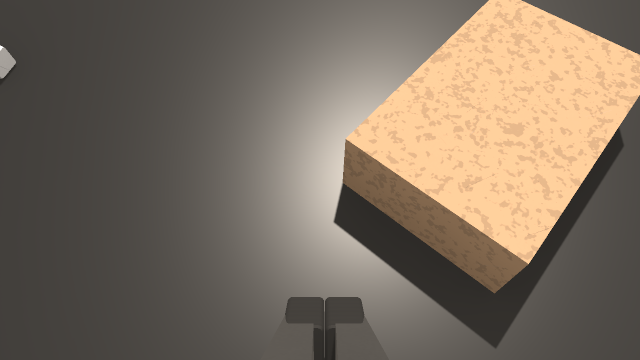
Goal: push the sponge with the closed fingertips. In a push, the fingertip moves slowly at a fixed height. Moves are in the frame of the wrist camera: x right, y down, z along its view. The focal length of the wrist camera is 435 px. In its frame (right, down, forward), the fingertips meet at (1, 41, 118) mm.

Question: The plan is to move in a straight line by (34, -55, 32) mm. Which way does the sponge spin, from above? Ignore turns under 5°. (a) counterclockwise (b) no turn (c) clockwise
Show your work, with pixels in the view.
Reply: The push goes from (324, 329) to (423, 138).
In the view, it goes mostly up.
The center of mass is at (497, 124).
The push's line passes left of the center of mass.
Pushing up, left of the center of mass, turns it clockwise.
Answer: c
